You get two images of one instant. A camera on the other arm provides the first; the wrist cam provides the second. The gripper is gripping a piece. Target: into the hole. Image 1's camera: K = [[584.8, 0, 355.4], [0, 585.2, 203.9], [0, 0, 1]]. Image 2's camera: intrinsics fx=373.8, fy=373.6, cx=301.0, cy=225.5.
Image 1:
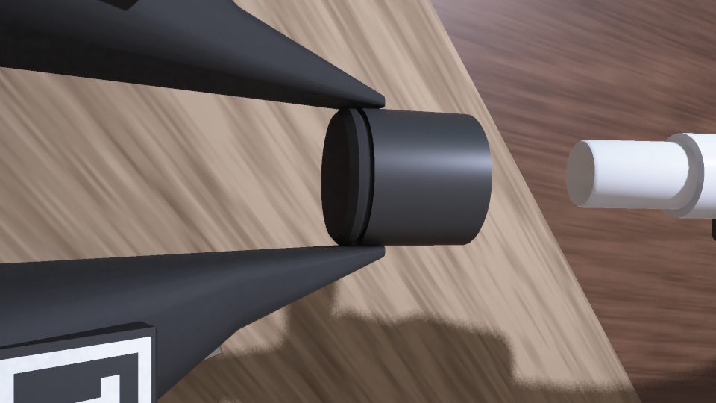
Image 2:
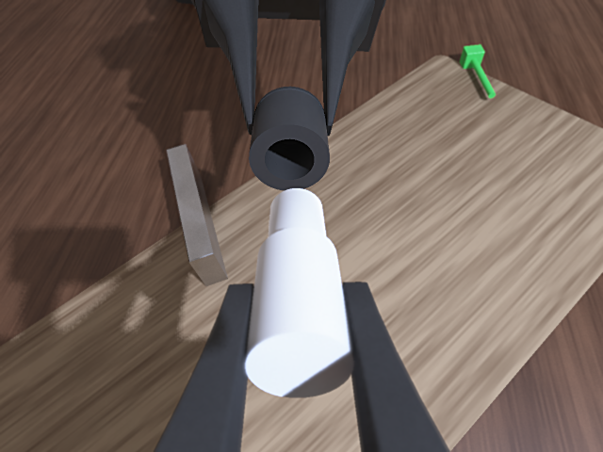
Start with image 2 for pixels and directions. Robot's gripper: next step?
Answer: Tilt the piece's rear end 11° away from the camera, pivoting on its tip. Shift the piece 1.9 mm left and 2.5 mm away from the camera. Then push it straight in.
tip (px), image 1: [579, 173]
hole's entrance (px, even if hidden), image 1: [460, 179]
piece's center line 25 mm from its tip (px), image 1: [695, 176]
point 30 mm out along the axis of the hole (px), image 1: [589, 183]
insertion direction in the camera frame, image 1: [-0.96, -0.02, -0.26]
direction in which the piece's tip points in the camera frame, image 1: [-1.00, -0.02, -0.07]
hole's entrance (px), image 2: [289, 160]
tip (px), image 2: [296, 209]
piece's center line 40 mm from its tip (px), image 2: [298, 327]
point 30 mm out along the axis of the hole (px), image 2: [289, 227]
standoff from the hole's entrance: 25.7 mm
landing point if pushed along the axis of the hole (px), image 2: [295, 154]
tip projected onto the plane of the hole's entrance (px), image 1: [466, 169]
